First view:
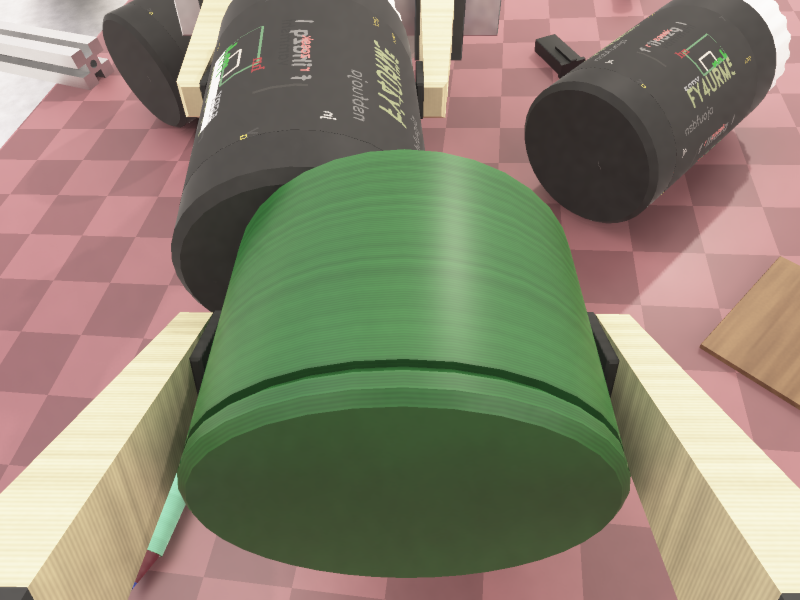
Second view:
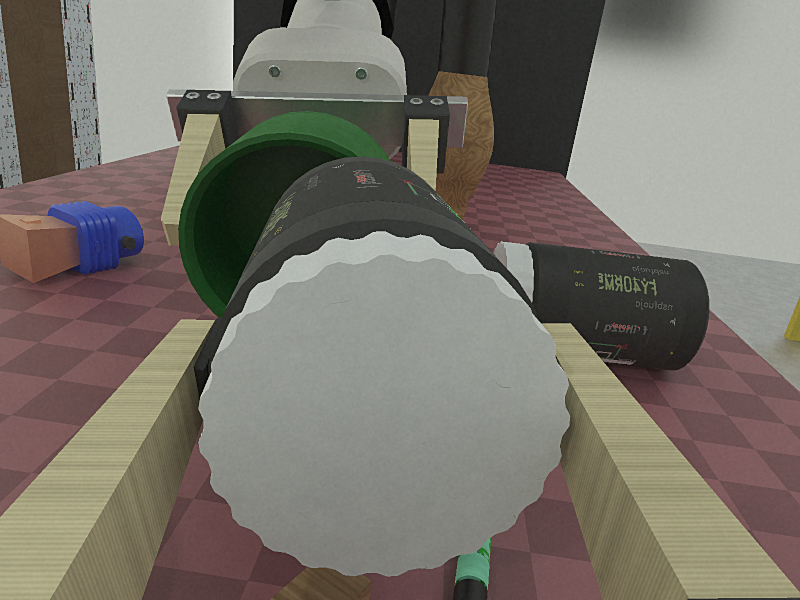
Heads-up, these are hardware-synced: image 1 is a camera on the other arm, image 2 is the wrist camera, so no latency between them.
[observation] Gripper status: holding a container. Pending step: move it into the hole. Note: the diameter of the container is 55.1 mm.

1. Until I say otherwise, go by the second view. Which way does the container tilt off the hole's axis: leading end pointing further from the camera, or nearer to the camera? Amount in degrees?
5.5° further
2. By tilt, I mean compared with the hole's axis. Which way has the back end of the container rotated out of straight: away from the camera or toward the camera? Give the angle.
Toward the camera, 5.5°
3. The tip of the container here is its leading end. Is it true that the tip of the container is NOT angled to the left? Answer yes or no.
no
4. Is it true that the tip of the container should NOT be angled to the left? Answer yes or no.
yes
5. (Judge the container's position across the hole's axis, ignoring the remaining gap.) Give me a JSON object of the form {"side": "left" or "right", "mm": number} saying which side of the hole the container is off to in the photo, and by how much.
{"side": "right", "mm": 19}
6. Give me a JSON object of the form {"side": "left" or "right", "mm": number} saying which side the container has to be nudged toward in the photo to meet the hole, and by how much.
{"side": "left", "mm": 19}
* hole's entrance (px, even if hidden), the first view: [404, 288]
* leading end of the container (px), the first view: [309, 276]
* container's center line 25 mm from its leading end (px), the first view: [312, 193]
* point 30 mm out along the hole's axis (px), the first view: [404, 196]
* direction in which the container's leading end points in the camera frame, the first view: [0.07, 0.80, -0.59]
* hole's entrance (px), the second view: [294, 249]
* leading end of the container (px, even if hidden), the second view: [361, 252]
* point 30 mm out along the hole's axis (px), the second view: [277, 291]
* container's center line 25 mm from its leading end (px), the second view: [365, 279]
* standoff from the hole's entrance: 3 mm
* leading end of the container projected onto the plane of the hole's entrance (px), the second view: [361, 248]
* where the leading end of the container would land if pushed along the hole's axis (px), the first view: [307, 286]
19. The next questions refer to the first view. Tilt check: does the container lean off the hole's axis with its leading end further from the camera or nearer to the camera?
further
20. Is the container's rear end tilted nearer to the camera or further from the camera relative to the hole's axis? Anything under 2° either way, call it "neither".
nearer
